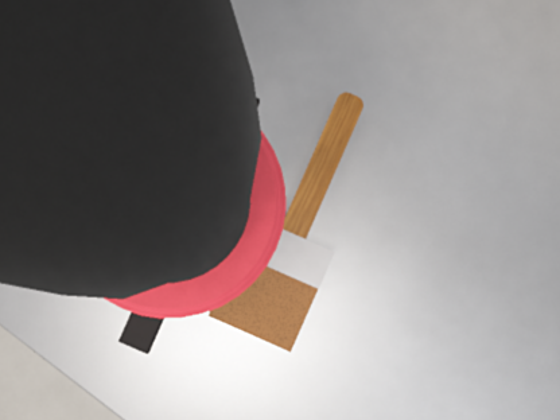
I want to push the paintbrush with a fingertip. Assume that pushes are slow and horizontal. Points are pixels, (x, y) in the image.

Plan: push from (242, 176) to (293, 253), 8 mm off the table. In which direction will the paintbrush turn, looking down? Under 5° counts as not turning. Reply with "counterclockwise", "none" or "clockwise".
none

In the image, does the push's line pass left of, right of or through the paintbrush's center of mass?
Through it

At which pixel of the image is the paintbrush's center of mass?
(288, 243)

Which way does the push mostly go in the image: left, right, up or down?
down
